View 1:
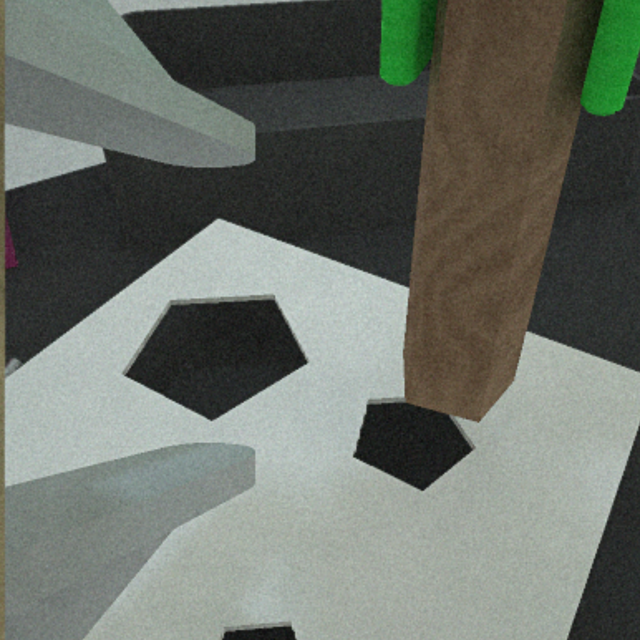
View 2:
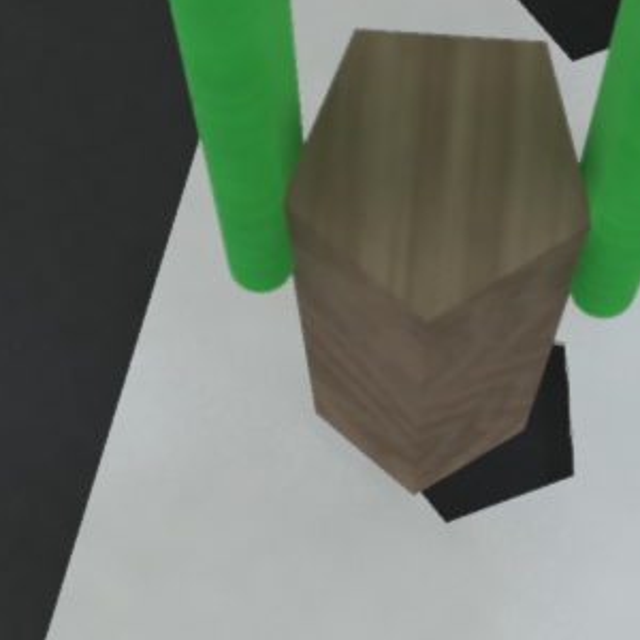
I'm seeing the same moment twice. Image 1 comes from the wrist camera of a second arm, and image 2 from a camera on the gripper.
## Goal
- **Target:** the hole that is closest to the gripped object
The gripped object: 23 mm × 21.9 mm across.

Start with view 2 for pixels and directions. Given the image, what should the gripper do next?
Tilt the gripped object's top 3° toward the top of the picture, pivoting on its tip. Roll it 11° clockwise, as seen from its top. Move the gripped object 6.9 mm to the right and 1.9 mm toward the top of the picture. Then push it straight in.
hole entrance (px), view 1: (411,436)
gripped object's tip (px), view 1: (453,378)
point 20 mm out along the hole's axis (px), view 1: (418,372)
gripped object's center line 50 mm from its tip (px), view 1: (491,143)
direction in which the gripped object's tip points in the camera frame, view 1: [-0.02, 0.79, 0.62]
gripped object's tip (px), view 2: (422,388)
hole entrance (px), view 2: (476,413)
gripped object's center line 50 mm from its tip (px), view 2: (432,264)
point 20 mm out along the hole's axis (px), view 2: (484,367)
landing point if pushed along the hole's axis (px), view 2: (418,429)
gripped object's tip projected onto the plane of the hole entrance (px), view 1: (444,436)
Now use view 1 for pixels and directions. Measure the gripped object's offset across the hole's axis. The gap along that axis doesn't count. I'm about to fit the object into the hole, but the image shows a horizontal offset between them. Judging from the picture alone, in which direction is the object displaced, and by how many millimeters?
Right, 7.0 mm.
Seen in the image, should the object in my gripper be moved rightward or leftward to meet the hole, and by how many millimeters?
Leftward, 7.0 mm
